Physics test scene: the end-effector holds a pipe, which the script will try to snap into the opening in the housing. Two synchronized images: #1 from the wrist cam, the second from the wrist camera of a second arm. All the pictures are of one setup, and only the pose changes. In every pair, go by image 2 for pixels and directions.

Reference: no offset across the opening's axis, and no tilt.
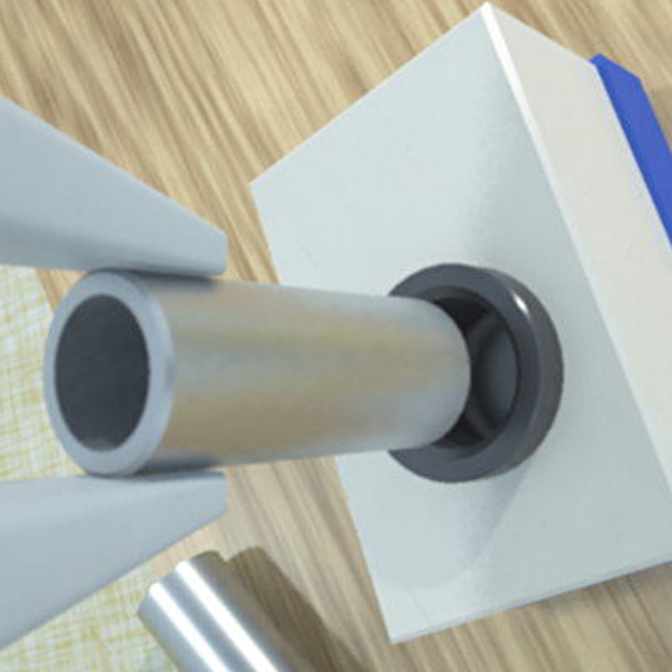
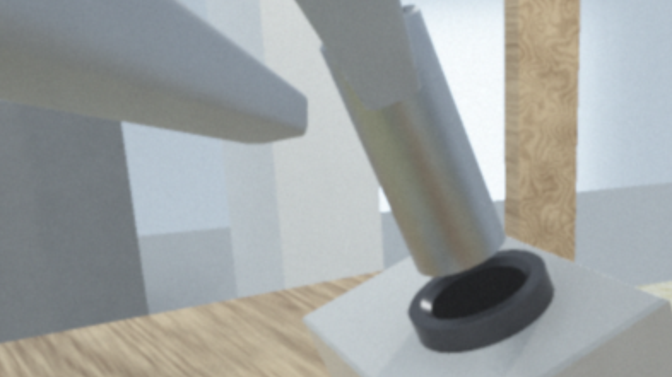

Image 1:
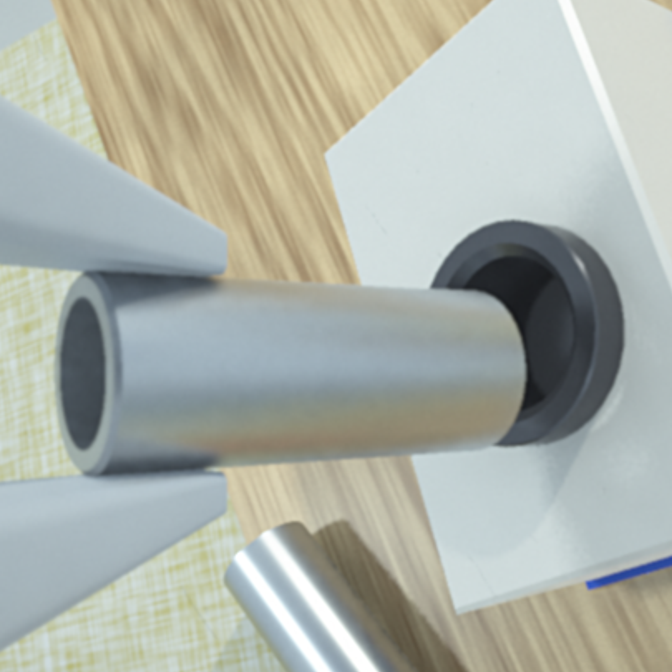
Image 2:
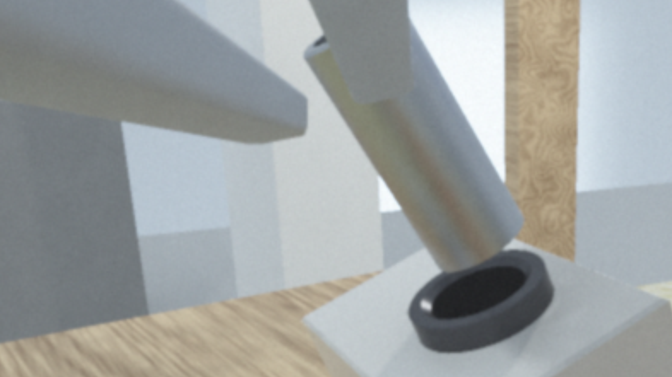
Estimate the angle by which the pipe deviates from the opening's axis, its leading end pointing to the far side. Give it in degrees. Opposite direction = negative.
0

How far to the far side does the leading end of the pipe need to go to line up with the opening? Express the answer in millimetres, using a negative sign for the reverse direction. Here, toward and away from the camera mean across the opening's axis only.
+7

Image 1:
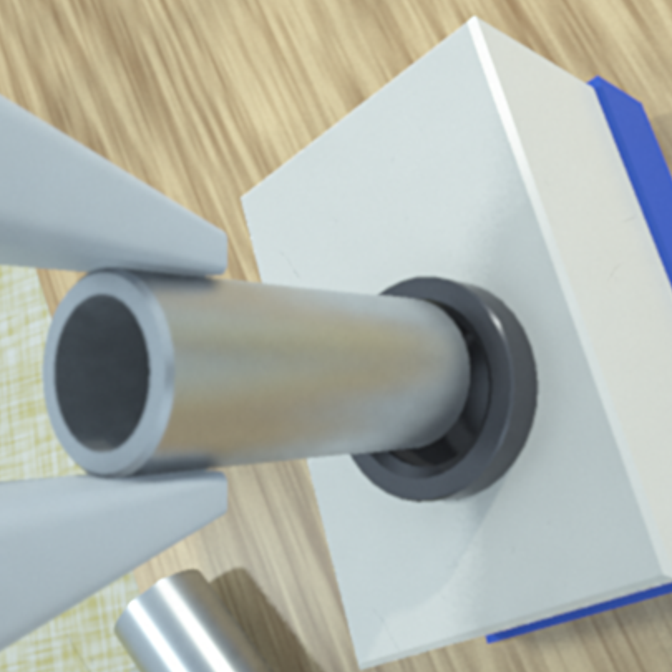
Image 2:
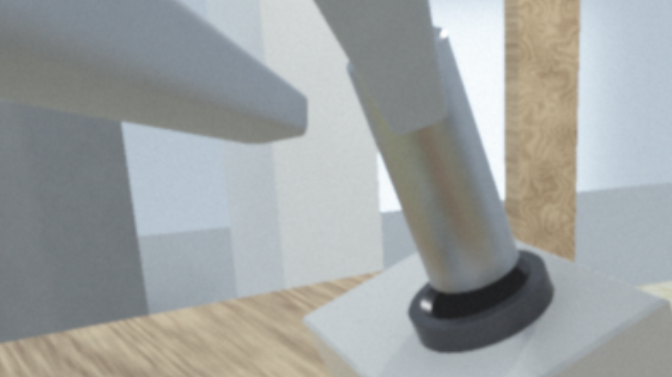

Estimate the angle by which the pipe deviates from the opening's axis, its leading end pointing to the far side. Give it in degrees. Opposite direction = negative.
+3

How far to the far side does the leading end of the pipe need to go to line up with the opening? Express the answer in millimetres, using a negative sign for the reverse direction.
-2

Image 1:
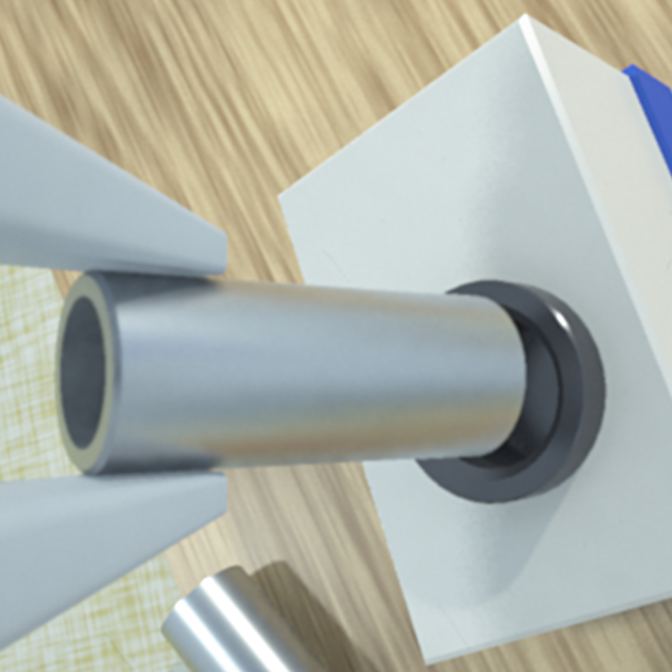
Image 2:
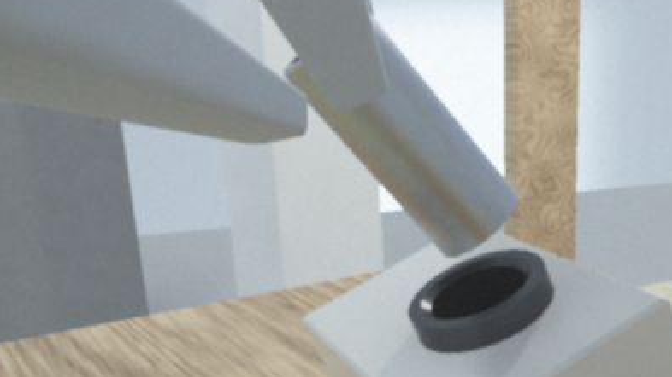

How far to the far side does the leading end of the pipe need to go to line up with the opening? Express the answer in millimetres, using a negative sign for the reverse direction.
-3
